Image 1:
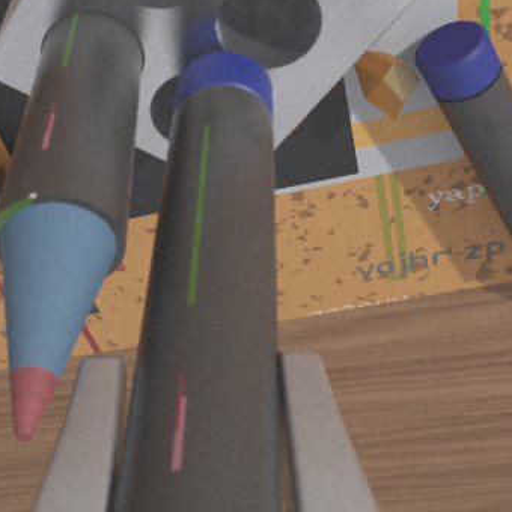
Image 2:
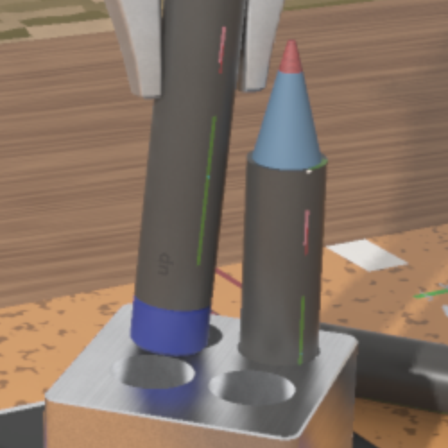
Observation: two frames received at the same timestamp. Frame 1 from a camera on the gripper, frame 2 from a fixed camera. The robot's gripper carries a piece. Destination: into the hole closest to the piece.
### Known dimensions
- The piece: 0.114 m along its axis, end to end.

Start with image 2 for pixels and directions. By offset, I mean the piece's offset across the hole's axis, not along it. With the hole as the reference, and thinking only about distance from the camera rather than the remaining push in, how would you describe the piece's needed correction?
Further from the camera

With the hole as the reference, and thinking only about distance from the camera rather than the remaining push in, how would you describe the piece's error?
Closer to the camera than the target

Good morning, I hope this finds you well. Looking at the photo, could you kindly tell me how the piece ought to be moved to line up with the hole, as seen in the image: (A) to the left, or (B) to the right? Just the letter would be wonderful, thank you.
B

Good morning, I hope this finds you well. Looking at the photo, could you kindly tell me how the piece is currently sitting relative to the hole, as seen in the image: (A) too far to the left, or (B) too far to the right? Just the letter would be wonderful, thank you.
A

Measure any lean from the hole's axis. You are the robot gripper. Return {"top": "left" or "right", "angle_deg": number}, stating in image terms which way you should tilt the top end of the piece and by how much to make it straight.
{"top": "left", "angle_deg": 4.1}

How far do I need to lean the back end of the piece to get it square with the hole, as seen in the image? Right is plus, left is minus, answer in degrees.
-4.1°

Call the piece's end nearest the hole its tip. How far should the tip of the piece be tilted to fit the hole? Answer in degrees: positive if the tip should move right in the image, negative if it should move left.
+4.1°
